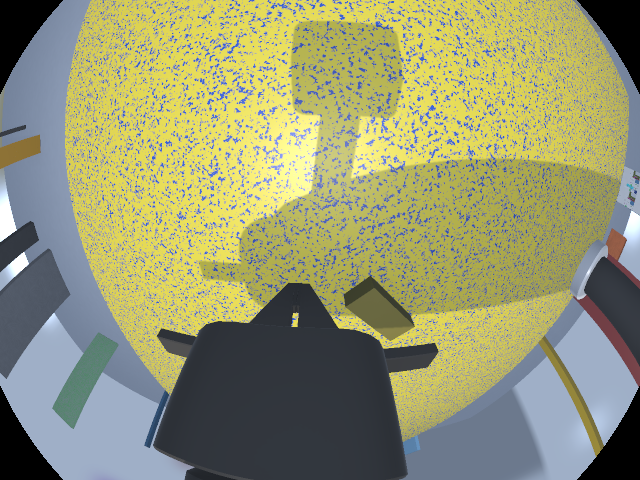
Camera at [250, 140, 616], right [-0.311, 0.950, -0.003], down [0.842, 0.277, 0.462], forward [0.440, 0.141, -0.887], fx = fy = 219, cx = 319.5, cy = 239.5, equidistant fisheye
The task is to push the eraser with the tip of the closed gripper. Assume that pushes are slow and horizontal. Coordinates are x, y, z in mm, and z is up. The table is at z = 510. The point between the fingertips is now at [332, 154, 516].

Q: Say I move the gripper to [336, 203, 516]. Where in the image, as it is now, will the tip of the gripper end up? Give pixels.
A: [371, 307]

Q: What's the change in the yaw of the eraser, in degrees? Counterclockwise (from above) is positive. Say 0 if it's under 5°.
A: 0
